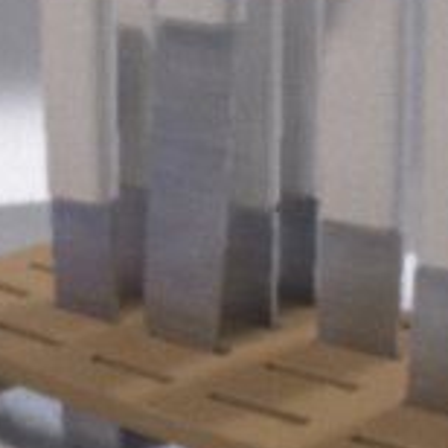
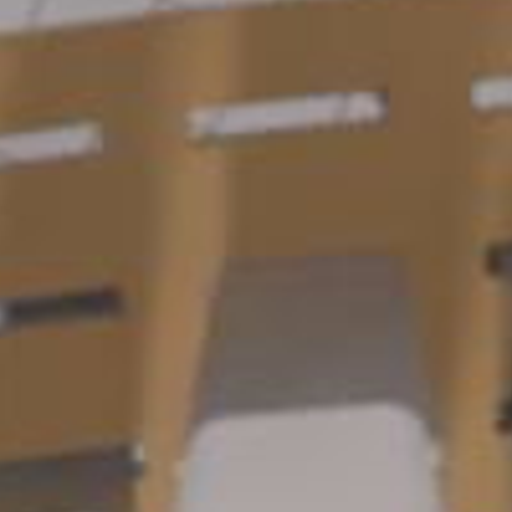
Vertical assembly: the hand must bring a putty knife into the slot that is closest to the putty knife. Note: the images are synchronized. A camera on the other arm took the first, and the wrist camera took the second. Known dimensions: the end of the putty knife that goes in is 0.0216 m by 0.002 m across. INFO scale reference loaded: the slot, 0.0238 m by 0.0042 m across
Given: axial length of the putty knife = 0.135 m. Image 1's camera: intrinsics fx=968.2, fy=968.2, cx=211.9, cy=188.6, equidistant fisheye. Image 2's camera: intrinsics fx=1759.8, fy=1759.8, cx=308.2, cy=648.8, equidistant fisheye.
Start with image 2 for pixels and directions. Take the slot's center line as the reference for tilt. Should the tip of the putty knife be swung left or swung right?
It should be swung left.
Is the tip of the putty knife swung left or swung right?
It's swung right.
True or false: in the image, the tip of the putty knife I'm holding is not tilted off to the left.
True
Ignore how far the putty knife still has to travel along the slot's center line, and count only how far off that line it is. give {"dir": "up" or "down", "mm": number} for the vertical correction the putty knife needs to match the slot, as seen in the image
{"dir": "down", "mm": 3}
